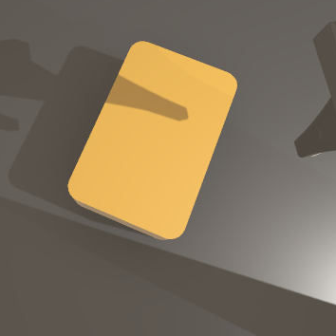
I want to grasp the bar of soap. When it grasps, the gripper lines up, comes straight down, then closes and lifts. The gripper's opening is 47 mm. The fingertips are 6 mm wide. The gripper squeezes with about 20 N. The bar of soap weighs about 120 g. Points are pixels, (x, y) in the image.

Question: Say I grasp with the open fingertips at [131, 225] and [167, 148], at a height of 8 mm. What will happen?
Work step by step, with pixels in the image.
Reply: Way in: a finger hits the bar of soap at [179, 139].
Answer: A finger hits the bar of soap on the way in.
